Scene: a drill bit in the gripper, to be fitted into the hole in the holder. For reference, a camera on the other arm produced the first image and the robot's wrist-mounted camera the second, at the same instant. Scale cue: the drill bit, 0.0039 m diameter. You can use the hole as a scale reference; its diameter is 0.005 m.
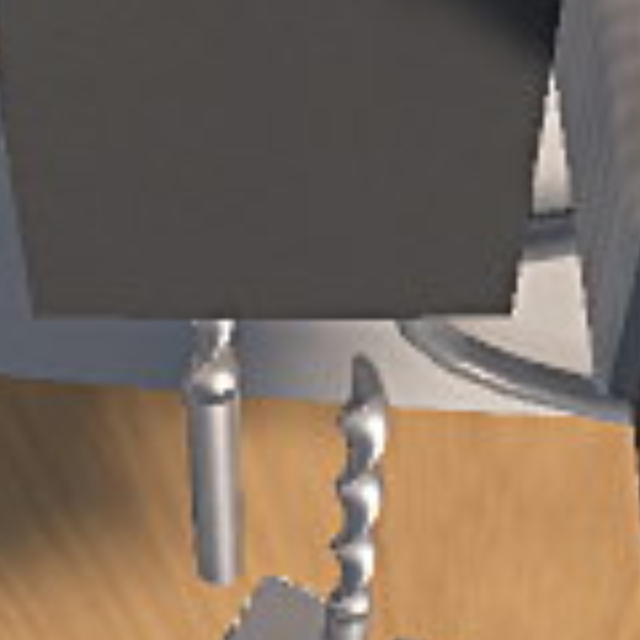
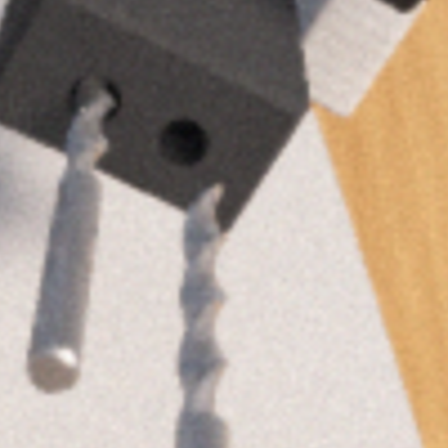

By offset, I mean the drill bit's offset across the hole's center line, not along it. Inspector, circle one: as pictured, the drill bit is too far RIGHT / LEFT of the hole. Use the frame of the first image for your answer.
Right
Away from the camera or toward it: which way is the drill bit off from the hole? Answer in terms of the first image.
toward
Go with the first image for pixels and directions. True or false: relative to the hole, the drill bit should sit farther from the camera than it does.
True
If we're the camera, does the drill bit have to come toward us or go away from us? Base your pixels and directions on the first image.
away from us
